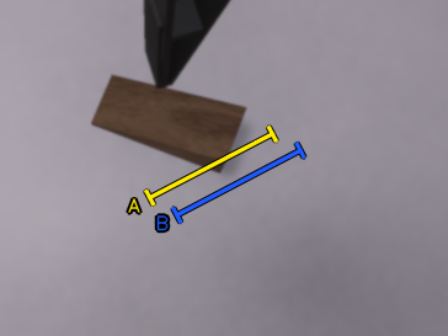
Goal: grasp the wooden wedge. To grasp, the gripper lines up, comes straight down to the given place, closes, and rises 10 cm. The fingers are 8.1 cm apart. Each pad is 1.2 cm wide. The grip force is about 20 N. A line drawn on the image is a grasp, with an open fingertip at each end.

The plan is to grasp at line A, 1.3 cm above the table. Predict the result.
It slips out as the fingers close.
